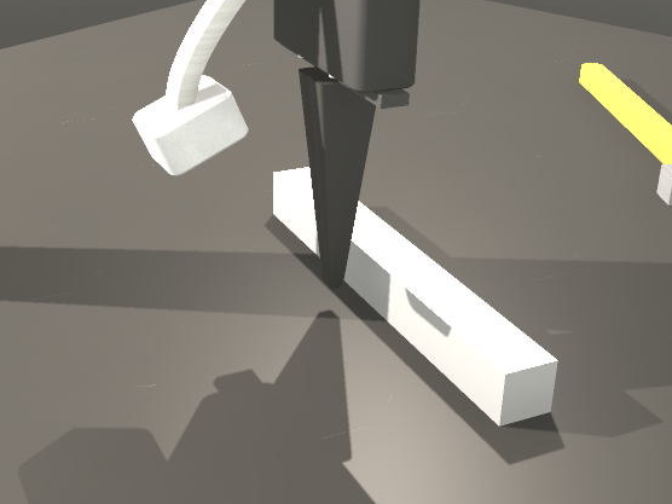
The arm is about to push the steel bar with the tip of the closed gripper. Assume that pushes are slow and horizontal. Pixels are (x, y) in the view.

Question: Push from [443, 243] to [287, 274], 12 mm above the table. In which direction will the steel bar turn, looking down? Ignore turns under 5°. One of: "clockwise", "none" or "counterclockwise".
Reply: counterclockwise
